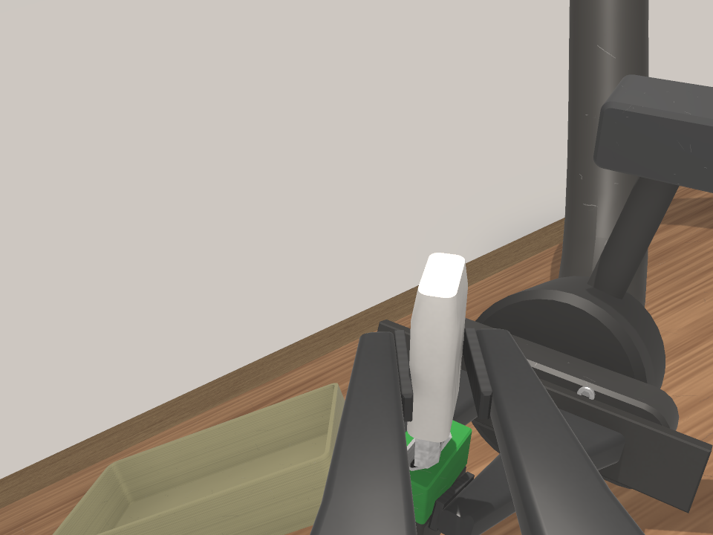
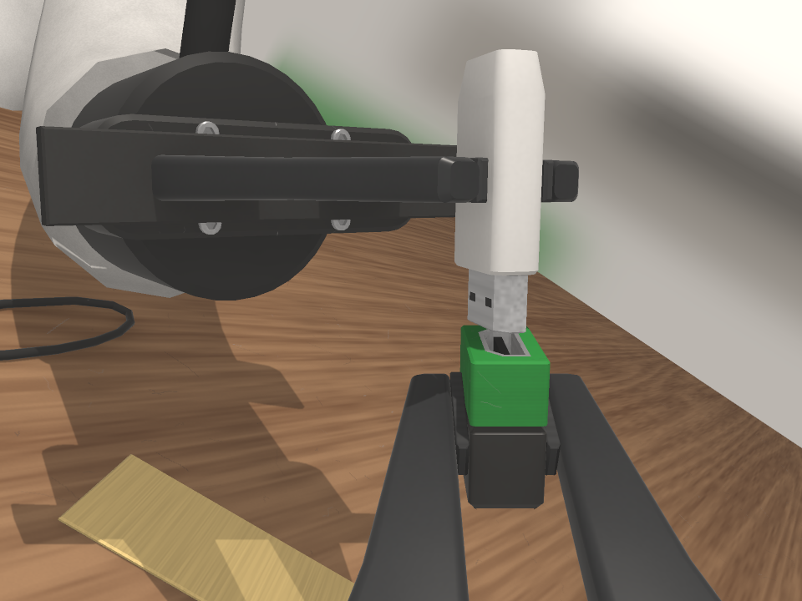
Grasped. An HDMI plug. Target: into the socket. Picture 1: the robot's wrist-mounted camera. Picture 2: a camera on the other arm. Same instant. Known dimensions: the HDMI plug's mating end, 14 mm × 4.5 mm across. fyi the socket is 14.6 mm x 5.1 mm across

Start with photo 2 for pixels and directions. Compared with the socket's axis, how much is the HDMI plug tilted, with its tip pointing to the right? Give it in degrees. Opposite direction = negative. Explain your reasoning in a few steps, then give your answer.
Tip at (492,325)
30 mm back along its center line: (498,132)
If it were straight, that would be at (498,132)
The difference has a component of 0.2 px to the right
At about 6.66 px/mm, that's 0.2 / 6.66 = 0.0 mm
Its back end leans asin(0.0 / 30) = 0° that way
Final answer: 0

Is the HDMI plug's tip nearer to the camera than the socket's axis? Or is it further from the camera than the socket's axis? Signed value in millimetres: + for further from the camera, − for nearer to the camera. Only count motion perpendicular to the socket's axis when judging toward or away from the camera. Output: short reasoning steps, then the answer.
Photo 2: tip at (492,325), socket at (502,341)
Photo 1: tip at (431,442), socket at (426,445)
Let g be the gap along the axis, d the offset away from photo 2's camera, and s the offset to the right in photo 2
s ≈ -1.6 mm
In photo 2 it looks 2.5 mm out along the axis: 0.96 g + 0.28 d = 2.5
In photo 1 it looks 0.7 mm out along the axis: 0.72 g - 0.59 d + 0.36 s = 0.7
Solving: g = 2.4 mm, d = 0.7 mm
Final answer: 0.7

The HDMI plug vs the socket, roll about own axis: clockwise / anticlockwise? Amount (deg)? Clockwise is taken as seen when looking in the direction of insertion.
anticlockwise, 18 degrees

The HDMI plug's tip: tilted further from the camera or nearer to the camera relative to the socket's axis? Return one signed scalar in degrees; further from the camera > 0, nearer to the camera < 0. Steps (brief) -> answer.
If it were straight, the HDMI plug would be seen about 75° from end-on
It's seen about 79° from end-on
Its back end leans 79 - 75 = 4° further from the camera, so its tip points nearer to the camera
Final answer: -4

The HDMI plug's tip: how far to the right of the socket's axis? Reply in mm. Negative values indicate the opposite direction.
-1.6

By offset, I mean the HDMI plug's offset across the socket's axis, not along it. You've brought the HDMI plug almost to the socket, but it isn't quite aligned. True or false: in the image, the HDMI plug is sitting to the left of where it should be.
True
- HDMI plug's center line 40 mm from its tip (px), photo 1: (441,279)
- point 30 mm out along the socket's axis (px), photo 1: (440,325)
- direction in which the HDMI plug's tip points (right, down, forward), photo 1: [0.02, 0.84, 0.54]
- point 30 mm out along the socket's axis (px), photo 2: (508,148)
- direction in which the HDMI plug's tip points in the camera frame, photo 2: [-0.01, 0.99, 0.16]
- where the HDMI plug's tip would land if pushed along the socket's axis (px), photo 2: (492,339)
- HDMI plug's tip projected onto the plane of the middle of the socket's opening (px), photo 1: (430,451)

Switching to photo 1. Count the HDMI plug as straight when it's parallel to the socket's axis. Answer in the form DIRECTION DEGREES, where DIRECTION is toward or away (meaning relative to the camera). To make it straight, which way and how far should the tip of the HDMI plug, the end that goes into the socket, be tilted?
toward 4

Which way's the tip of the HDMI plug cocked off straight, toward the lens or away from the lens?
Away
